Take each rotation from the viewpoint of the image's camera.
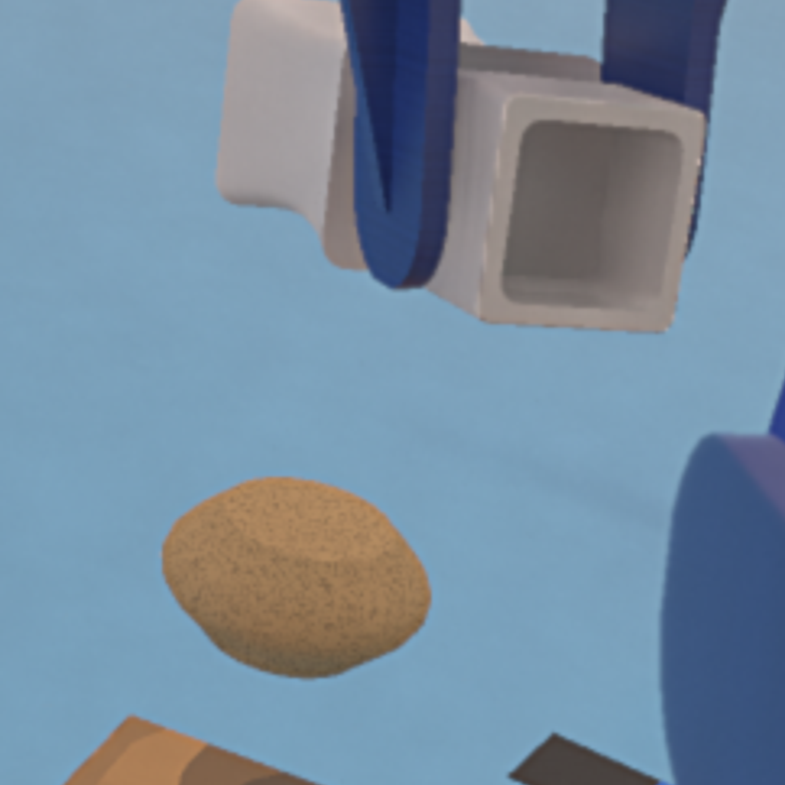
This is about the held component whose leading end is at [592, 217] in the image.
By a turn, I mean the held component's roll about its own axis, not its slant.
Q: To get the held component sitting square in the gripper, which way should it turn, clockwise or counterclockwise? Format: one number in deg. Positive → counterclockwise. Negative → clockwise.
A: 5.0
